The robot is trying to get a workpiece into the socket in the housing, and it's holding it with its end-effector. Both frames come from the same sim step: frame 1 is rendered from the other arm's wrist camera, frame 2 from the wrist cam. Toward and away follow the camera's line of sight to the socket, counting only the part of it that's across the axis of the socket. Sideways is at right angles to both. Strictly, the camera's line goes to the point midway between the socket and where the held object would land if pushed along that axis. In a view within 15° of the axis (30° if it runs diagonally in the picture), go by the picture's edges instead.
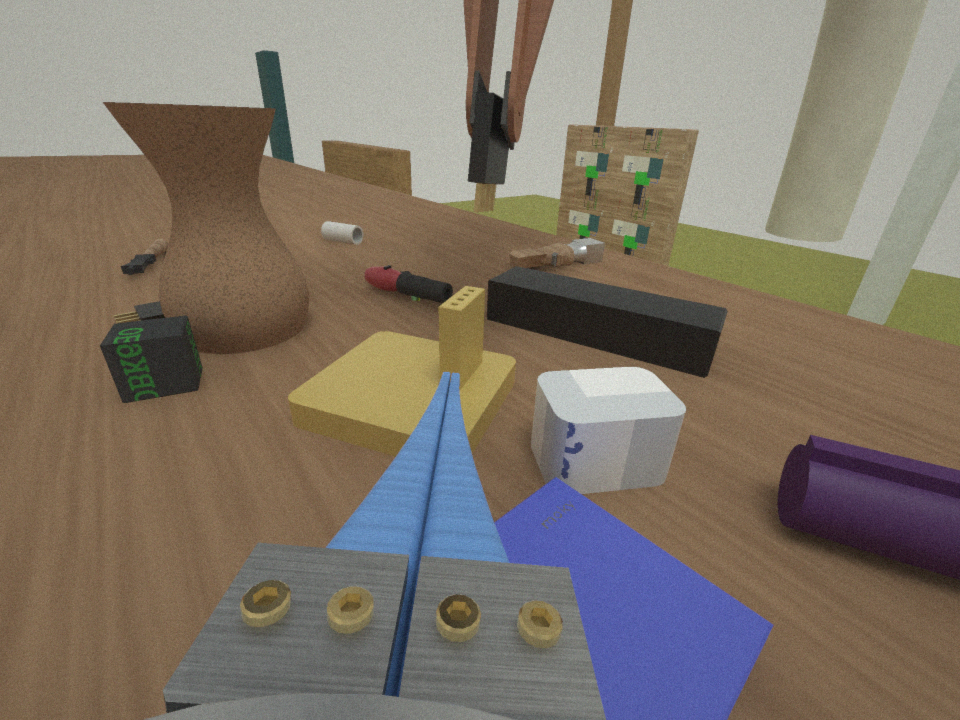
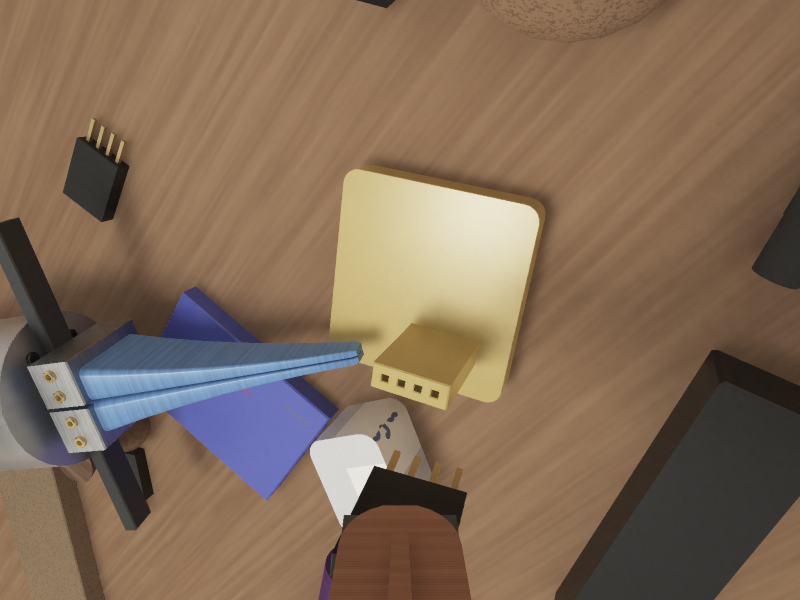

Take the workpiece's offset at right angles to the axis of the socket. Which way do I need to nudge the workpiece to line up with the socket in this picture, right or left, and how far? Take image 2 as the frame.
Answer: Left, 14.9 mm

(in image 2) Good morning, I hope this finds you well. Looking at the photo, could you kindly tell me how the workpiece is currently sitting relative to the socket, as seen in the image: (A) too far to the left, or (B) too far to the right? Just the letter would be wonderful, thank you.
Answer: B

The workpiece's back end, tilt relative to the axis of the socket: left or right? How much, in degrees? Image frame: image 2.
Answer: right, 6.9°

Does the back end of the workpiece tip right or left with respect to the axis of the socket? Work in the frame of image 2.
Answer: right

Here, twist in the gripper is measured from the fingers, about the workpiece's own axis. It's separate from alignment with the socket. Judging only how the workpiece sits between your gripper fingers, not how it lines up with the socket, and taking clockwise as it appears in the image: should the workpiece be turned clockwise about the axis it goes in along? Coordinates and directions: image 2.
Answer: No
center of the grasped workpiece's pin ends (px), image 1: (483, 211)
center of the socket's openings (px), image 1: (463, 296)
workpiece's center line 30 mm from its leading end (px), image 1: (494, 118)
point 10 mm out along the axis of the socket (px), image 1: (463, 269)
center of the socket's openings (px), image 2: (409, 386)
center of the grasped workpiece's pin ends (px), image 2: (428, 461)
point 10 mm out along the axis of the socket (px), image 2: (396, 403)
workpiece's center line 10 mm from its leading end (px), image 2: (417, 489)
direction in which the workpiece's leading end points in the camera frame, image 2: [0.27, -0.39, 0.88]
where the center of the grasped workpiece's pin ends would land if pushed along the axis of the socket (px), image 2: (460, 406)
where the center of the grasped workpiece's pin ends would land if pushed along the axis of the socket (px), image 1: (481, 284)

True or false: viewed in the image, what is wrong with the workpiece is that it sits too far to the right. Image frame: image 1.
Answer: True

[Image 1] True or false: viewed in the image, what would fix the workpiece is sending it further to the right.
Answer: False
